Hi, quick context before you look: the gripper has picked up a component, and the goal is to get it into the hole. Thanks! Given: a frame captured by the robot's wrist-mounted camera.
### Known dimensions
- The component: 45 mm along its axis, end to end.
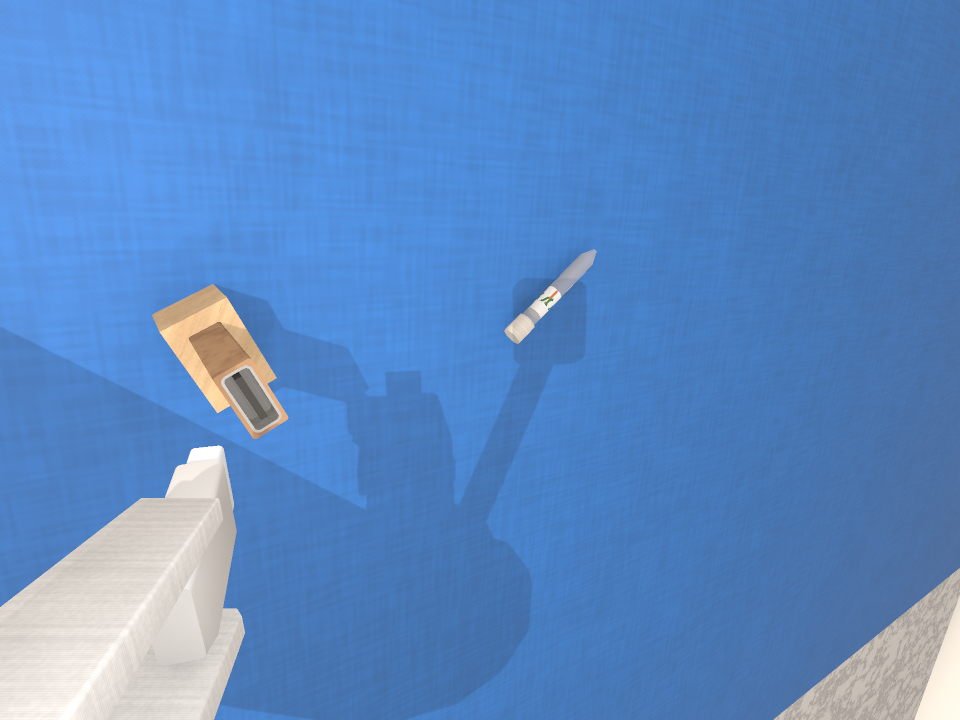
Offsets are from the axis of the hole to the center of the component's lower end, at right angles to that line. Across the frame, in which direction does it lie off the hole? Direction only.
left

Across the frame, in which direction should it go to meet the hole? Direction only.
right

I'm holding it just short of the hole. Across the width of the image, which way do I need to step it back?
To the right.

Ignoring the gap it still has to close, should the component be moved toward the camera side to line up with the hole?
Yes

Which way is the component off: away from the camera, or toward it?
away

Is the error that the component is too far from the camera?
Yes

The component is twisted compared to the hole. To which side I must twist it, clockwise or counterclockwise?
Counterclockwise

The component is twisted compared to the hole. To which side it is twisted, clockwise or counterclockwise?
Clockwise

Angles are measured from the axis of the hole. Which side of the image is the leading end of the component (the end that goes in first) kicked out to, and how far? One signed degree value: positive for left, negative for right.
-19°

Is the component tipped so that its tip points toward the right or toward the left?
Its tip points toward the right.

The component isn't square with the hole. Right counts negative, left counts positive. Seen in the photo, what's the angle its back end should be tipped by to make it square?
-19°
